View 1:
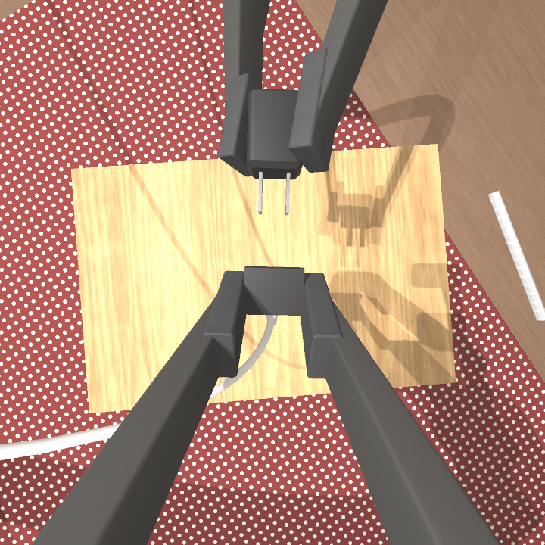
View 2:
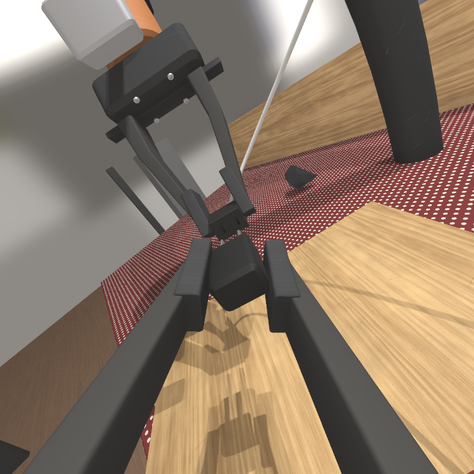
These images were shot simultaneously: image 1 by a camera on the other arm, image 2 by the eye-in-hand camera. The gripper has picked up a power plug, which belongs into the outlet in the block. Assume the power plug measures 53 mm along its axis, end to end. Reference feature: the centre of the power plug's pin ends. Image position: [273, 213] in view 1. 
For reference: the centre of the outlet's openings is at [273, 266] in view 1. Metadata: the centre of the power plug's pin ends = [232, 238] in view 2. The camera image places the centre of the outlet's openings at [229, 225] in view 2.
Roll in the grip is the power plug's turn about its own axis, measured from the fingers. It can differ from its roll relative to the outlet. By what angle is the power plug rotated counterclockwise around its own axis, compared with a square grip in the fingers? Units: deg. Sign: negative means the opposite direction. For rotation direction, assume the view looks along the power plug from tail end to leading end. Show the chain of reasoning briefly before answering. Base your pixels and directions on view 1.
Across its leading end, its midline runs from [258, 213] to [288, 214]
Square in the fingers, that would run from [261, 215] to [287, 212]
So it's rolled about 31° counterclockwise
=> 31

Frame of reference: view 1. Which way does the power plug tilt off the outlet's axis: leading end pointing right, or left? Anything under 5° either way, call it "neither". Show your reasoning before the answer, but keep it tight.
Leading end at [273, 213]
50 mm back along its center line: [276, 106]
If it were straight, that would be at [276, 106]
The difference has a component of 0.0 px right
At about 2.15 px/mm, that's 0.0 / 2.15 = 0.0 mm
Its tail end leans asin(0.0 / 50) = 0° that way
=> neither

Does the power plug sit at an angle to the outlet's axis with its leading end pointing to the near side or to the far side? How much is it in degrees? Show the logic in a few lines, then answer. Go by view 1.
Leading end at [273, 213]
50 mm back along its center line: [276, 106]
If it were straight, that would be at [276, 106]
The difference has a component of 0.0 px to the near side
At about 1.37 px/mm, that's 0.0 / 1.37 = 0.0 mm
Its tail end leans asin(0.0 / 50) = 0° that way
=> 0°

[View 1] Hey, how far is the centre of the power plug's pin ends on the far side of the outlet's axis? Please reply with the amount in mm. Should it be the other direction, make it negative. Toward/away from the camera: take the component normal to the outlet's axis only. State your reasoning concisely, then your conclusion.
View 1: leading end at [273, 213], outlet at [273, 266]
View 2: leading end at [232, 238], outlet at [229, 225]
Let g be the gap along the axis, d the offset away from view 1's camera, and s the offset to the right in view 1
s ≈ -0.3 mm
In view 1 it looks 24.8 mm out along the axis: 1.0 g = 24.8
In view 2 it looks 8.8 mm out along the axis: 0.39 g + 0.86 d + 0.34 s = 8.8
Solving: g = 24.8 mm, d = -0.9 mm
=> -0.9

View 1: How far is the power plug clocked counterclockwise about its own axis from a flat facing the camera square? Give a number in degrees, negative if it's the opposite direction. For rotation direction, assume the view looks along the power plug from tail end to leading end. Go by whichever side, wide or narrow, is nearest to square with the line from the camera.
0
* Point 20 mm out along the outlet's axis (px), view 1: [274, 224]
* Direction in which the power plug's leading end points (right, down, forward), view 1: [-0.02, 1.00, 0.00]
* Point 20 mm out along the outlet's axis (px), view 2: [231, 236]
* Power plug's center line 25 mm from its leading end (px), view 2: [235, 258]
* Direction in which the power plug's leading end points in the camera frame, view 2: [-0.12, -0.41, 0.90]
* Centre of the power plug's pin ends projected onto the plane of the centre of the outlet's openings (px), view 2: [229, 224]
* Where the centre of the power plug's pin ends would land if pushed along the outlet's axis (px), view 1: [272, 266]
